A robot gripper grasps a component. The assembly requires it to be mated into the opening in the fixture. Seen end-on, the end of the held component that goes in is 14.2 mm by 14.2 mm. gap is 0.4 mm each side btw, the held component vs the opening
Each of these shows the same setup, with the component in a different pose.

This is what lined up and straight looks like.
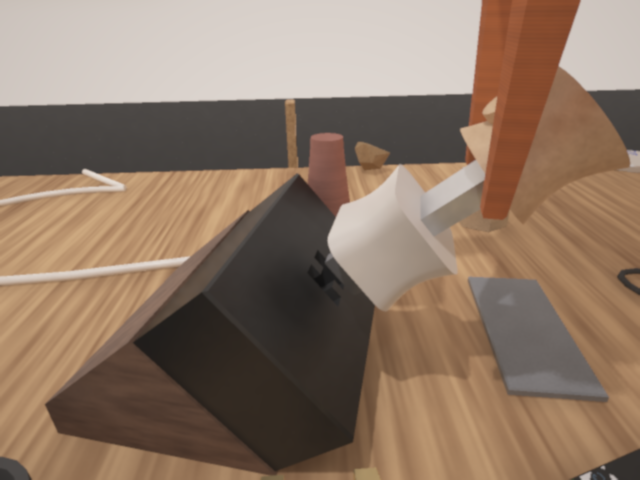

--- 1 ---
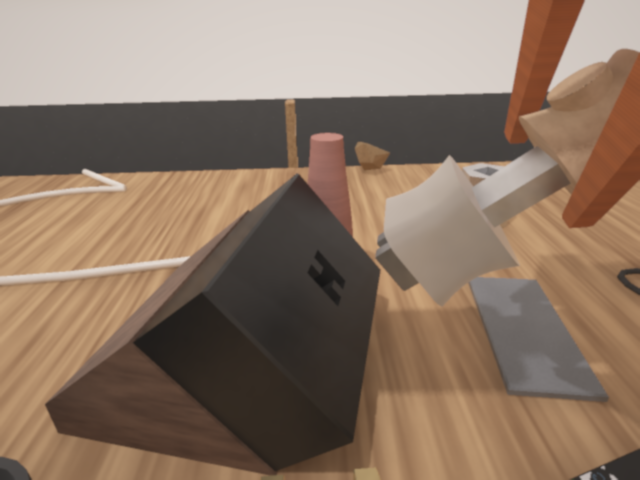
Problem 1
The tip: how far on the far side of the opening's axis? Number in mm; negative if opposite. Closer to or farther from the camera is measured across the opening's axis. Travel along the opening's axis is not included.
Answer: 3
